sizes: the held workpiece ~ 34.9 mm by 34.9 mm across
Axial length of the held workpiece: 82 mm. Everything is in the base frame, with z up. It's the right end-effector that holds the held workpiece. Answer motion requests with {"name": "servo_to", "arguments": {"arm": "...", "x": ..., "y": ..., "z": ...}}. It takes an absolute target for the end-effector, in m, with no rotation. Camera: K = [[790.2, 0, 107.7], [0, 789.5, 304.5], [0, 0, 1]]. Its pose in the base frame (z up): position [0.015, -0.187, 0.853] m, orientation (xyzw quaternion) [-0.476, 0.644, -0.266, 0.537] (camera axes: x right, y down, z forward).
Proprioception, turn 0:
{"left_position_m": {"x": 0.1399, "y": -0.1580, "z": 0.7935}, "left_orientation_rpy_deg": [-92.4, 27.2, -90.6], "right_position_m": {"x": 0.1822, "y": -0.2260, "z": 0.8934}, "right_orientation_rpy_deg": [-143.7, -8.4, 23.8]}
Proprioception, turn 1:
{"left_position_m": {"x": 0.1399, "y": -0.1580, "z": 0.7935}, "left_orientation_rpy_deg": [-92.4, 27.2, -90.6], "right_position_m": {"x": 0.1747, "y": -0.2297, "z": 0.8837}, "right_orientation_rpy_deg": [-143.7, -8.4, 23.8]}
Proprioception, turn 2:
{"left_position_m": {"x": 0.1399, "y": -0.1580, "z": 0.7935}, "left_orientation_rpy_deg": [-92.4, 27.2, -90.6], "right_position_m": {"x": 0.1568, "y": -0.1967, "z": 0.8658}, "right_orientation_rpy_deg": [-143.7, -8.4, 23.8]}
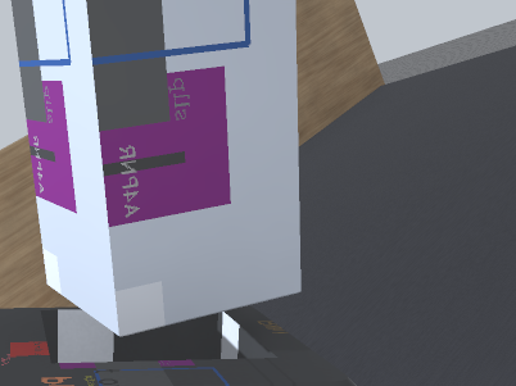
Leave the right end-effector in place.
{"name": "servo_to", "arguments": {"arm": "right", "x": 0.1568, "y": -0.1967, "z": 0.8658}}
